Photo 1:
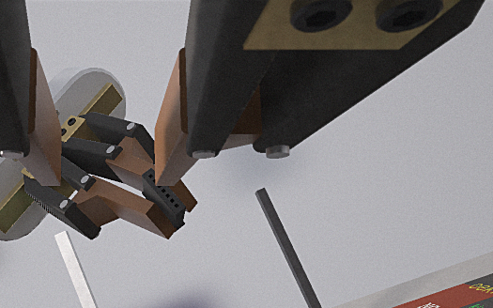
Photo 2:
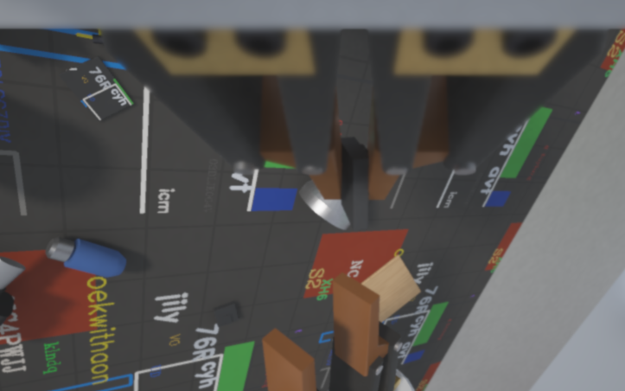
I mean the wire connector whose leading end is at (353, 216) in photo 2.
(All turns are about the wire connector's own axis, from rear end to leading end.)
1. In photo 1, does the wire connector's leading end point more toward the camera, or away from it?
toward

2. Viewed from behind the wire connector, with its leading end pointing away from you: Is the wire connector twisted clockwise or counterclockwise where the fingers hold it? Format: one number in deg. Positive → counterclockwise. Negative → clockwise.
13

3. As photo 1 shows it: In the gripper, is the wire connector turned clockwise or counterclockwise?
clockwise
